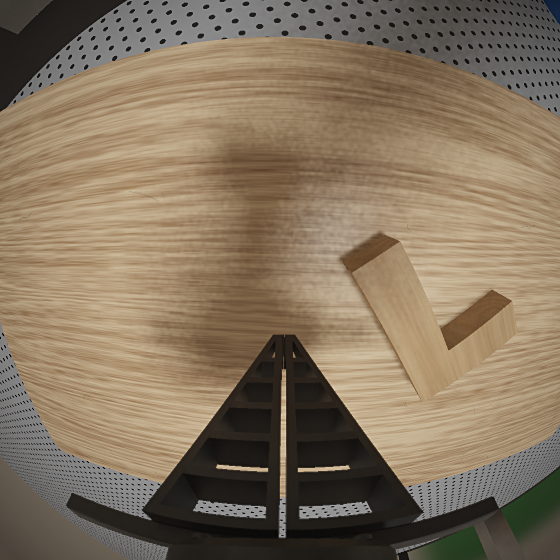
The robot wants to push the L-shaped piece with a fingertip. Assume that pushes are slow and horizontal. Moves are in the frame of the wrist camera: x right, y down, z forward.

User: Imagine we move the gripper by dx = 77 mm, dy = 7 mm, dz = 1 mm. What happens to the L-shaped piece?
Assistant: It slides along with almost no turn.

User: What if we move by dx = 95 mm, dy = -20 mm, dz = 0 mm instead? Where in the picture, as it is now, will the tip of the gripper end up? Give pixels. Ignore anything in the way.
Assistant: [445, 298]

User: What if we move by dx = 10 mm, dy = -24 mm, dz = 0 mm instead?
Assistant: [302, 292]

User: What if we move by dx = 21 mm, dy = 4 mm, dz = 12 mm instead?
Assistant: [321, 340]

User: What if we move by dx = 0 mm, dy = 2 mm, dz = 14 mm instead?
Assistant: [283, 336]

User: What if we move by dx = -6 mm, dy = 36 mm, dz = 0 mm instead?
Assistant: [272, 400]

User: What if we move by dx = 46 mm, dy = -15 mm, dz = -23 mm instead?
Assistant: [384, 314]
